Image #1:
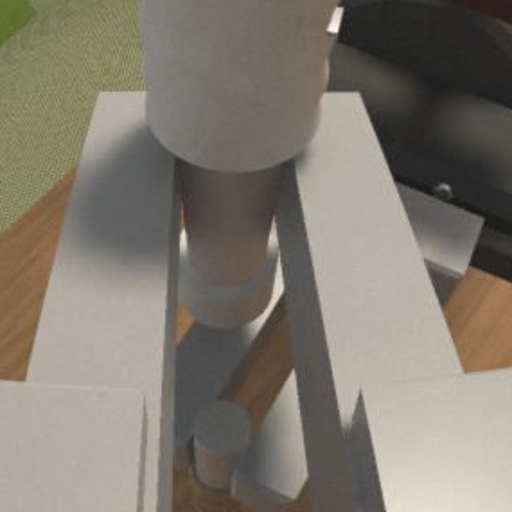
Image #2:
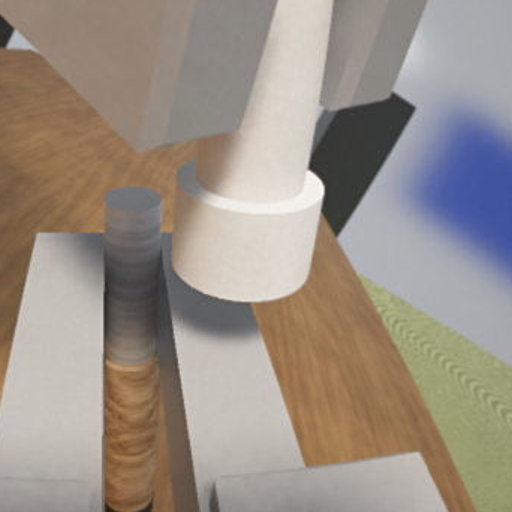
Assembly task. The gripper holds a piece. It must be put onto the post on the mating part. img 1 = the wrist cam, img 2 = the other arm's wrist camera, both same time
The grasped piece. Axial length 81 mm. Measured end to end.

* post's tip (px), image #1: [221, 426]
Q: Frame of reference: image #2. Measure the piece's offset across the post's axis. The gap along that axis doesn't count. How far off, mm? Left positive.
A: -16.4 mm
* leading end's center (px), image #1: [224, 286]
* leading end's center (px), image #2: [240, 262]
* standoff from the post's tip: 1.9 mm
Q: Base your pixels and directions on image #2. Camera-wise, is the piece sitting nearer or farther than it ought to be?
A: nearer
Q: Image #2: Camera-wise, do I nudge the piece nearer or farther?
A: farther
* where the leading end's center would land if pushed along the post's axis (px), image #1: [224, 291]
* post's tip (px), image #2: [132, 198]
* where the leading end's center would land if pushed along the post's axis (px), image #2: [238, 275]
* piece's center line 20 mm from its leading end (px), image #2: [256, 116]
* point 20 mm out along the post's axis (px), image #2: [134, 82]
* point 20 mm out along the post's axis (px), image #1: [224, 388]
